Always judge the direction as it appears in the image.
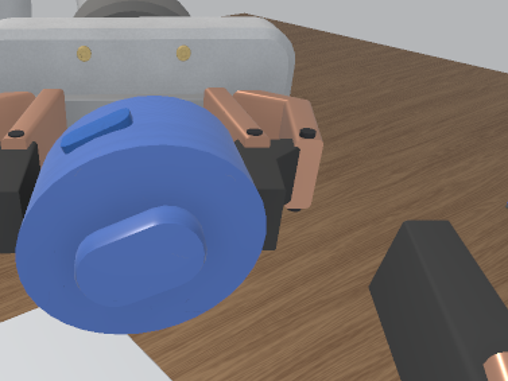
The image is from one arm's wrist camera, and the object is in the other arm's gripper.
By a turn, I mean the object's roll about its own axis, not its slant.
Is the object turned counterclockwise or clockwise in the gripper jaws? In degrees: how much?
counterclockwise, 24°
